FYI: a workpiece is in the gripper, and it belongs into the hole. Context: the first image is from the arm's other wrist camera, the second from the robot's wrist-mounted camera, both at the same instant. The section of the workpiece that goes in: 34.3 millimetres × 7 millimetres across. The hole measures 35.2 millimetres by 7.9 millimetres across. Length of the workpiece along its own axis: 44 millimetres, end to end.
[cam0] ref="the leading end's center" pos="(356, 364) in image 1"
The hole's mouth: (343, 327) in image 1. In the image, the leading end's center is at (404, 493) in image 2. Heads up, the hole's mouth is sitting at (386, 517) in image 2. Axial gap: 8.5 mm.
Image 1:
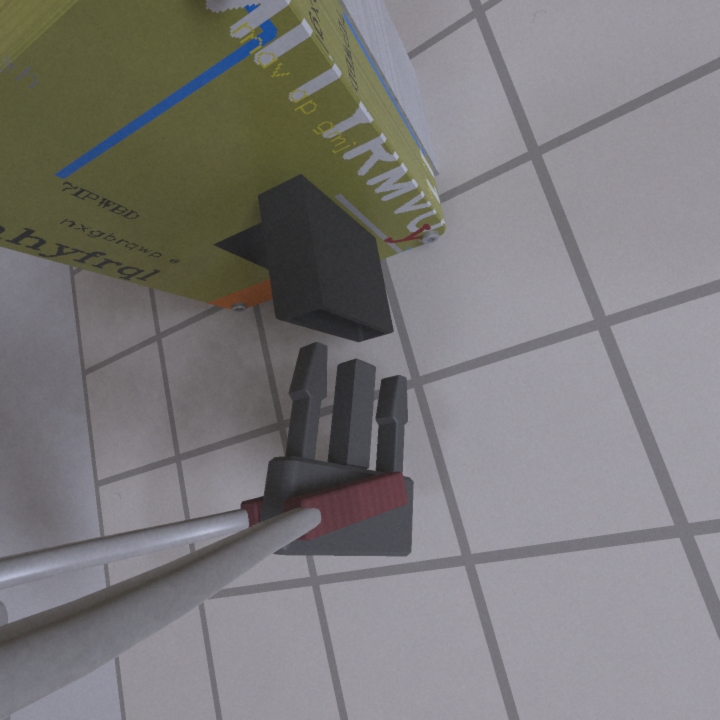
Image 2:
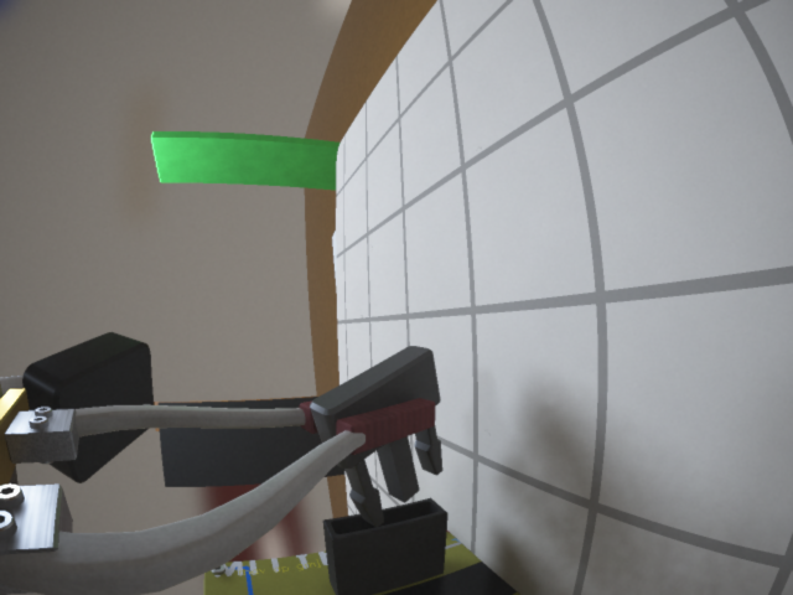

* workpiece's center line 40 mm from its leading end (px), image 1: (342, 535)
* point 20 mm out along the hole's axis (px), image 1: (357, 408)
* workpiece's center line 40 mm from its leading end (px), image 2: (378, 386)
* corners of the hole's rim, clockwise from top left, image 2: (329, 521), (429, 500), (440, 510), (336, 535)
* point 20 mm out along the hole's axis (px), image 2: (385, 464)
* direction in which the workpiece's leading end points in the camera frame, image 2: [0.18, 0.95, 0.24]
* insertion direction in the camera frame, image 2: [0.00, 1.00, 0.00]
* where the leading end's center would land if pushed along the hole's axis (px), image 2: (404, 515)
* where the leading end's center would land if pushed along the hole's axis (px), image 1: (351, 331)

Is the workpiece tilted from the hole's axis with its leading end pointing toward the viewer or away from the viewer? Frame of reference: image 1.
away

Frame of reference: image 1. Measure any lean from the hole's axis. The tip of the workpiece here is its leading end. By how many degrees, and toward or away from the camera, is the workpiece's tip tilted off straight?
10.6 degrees, away from the camera.

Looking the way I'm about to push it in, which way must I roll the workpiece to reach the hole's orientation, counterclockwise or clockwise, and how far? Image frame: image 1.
Clockwise, 20.5°.

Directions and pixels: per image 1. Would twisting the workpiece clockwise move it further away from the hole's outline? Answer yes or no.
No

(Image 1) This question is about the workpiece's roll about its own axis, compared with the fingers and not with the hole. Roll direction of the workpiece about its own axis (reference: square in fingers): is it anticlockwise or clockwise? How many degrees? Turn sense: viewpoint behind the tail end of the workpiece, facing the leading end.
clockwise, 0.4 deg

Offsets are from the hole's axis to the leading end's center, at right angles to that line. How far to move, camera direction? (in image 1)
5.7 mm toward the camera.
